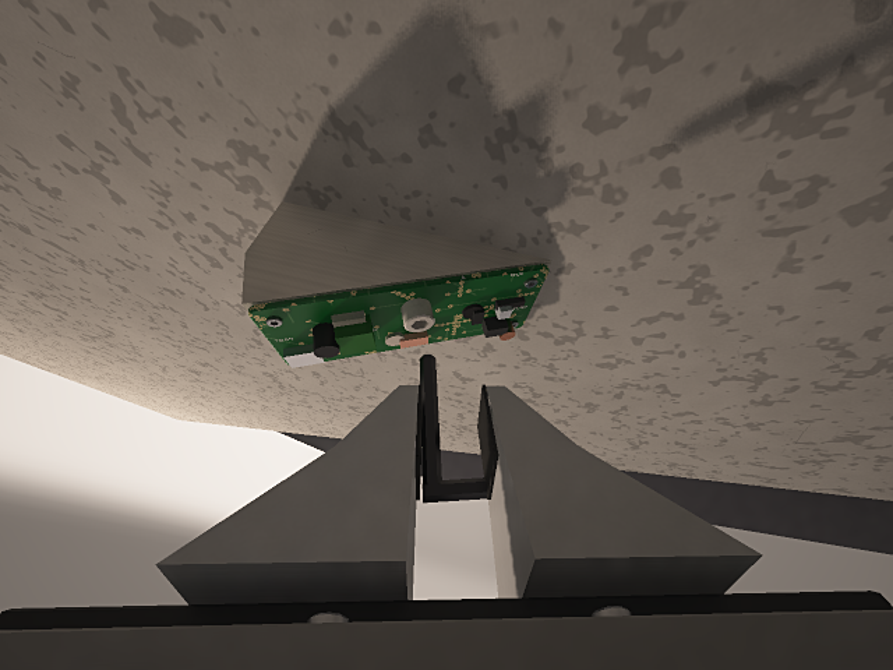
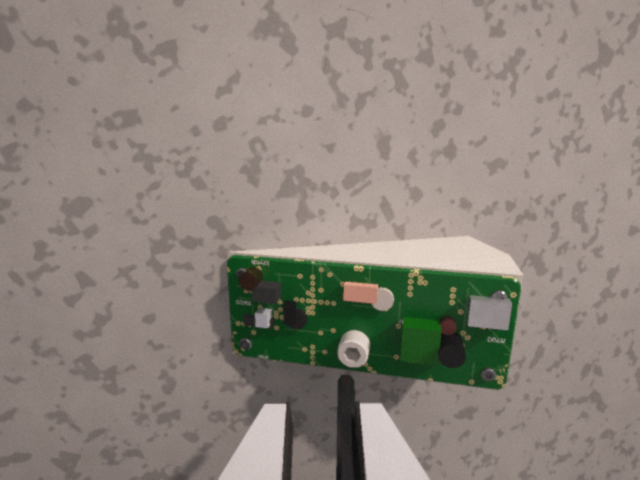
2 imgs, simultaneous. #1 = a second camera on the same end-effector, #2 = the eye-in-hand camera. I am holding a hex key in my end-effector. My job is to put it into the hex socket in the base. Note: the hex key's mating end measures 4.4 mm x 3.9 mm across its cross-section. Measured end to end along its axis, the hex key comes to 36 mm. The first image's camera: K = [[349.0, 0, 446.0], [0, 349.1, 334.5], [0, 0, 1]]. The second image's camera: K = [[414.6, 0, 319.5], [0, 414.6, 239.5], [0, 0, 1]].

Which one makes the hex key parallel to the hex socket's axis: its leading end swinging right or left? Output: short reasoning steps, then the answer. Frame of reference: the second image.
Leading end at (346, 379)
30 mm back along its center line: (347, 477)
If it were straight, that would be at (322, 468)
The difference has a component of 26.3 px right
At about 5.11 px/mm, that's 26.3 / 5.11 = 5.1 mm
Its rear end leans asin(5.1 / 30) = 10° that way, so its leading end points left
So: right
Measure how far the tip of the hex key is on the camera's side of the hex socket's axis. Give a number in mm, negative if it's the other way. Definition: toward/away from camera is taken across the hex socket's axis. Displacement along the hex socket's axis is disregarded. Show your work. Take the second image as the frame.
The second image: leading end at (346, 379), hex socket at (352, 354)
The first image: leading end at (427, 357), hex socket at (419, 324)
Let g be the gap along the axis, d the offset away from the second image's camera, and s the offset to the right in the second image
s ≈ 0.1 mm
In the second image it looks 6.7 mm out along the axis: 0.54 g + 0.84 d = 6.7
In the first image it looks 9.2 mm out along the axis: 0.86 g - 0.49 d - 0.15 s = 9.2
Solving: g = 11.2 mm, d = 0.8 mm
So: -0.8
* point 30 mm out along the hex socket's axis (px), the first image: (442, 424)
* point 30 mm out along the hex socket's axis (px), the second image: (333, 426)
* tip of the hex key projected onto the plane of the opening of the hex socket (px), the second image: (352, 357)
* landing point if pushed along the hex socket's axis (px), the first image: (419, 323)
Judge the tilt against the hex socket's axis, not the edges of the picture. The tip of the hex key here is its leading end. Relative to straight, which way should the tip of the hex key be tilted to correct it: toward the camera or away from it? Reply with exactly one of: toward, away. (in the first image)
toward
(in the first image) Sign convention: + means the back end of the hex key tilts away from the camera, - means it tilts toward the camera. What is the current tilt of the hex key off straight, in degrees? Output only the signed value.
-4
